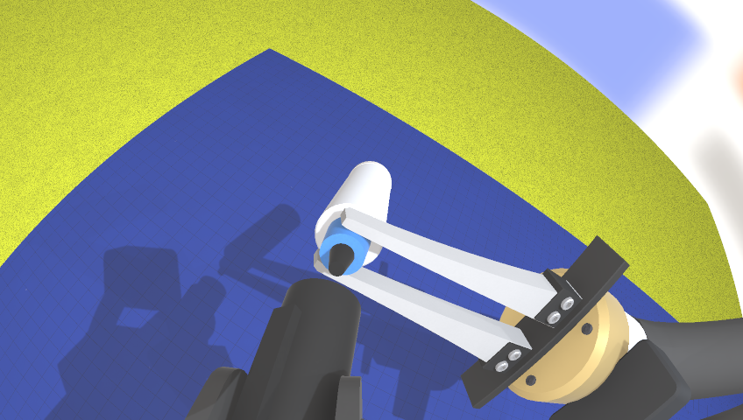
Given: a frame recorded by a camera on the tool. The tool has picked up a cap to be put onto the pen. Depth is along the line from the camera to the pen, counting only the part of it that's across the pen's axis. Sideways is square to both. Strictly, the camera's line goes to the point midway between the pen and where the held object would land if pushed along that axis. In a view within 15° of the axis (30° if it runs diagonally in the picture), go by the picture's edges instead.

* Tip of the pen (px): (336, 269)
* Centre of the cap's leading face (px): (323, 305)
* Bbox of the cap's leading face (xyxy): [286, 277, 361, 328]
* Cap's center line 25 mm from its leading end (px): (298, 397)
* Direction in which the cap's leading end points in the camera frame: [0.10, -0.54, 0.84]
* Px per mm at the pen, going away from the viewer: 3.4
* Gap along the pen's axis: 8.0 mm
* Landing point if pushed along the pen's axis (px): (329, 288)
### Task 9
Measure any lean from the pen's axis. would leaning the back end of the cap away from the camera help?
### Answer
no
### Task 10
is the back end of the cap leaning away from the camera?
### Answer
yes
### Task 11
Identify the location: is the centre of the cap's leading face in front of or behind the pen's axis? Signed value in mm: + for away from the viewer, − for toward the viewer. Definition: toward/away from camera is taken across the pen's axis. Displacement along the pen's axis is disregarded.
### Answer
6.1
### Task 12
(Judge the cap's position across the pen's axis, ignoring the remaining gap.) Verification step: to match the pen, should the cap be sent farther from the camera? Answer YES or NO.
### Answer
NO
